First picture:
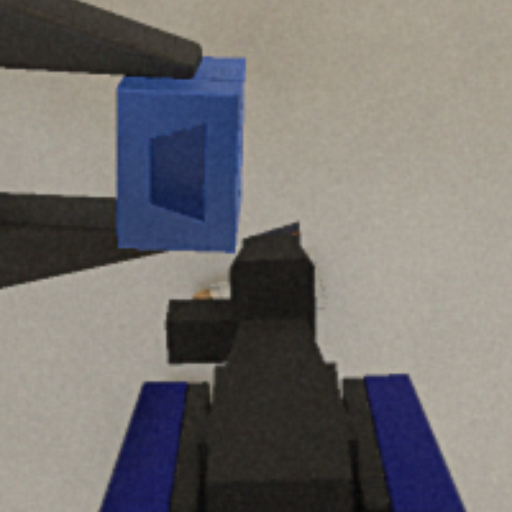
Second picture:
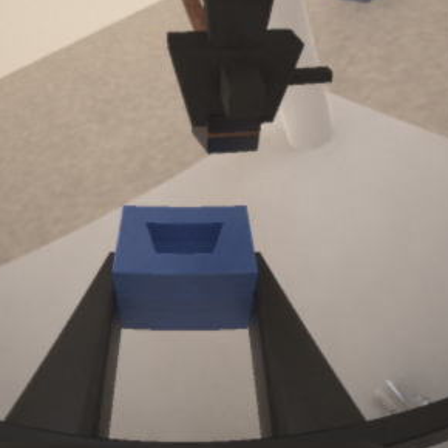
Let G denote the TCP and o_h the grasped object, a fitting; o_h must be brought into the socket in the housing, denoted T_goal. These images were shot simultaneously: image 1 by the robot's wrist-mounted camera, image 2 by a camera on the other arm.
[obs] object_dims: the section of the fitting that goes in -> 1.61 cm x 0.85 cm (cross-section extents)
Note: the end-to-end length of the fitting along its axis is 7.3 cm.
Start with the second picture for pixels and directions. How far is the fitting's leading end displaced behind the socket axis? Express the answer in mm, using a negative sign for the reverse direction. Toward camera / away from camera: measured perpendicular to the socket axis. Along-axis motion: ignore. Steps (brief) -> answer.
The second picture: tip at [229, 142], socket at [184, 236]
The first picture: tip at [271, 269], socket at [176, 173]
Let g be the gap along the axis, d the offset away from the second picture's camera, and s the offset to the right in the second picture
s ≈ 8.7 mm
In the second picture it looks 20.8 mm out along the axis: 0.67 g + 0.74 d - 0.05 s = 20.8
In the first picture it looks 18.1 mm across the axis (right is positive): 0.98 d + 0.19 s = 18.1
Solving: g = 13.2 mm, d = 16.8 mm
So: 16.8
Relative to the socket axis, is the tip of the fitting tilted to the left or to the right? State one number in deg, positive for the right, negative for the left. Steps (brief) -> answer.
Tip at [229, 142]
30 mm back along its center line: [235, 12]
If it were straight, that would be at [235, 14]
The difference has a component of 0.1 px to the left
At about 5.14 px/mm, that's 0.1 / 5.14 = 0.0 mm
Its rear end leans asin(0.0 / 30) = 0° that way
So: 0
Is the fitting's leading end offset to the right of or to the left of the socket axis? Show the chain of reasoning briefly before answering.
Tip at [229, 142], socket at [184, 236]
Gap along the axis ≈ 13.3 mm
Pushed straight in, it lands at [226, 187]
Its miss has a component of 39.5 px to the right
Scale that way ≈ 4.56 px/mm
Offset = 39.5 / 4.56 = 8.7 mm
So: Right
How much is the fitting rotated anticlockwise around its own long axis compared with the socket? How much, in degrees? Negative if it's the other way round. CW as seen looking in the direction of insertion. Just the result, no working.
4
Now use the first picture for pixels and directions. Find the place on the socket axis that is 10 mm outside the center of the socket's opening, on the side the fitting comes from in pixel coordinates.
[169, 197]
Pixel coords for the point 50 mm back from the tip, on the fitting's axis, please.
[279, 481]
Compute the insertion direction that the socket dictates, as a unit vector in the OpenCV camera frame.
[0.03, -0.29, 0.96]
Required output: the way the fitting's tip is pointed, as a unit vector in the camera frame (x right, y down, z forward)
[0.00, -0.29, 0.96]
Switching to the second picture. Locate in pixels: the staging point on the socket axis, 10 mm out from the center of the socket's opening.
[184, 203]
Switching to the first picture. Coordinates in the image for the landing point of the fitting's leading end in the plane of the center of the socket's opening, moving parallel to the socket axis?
[273, 233]
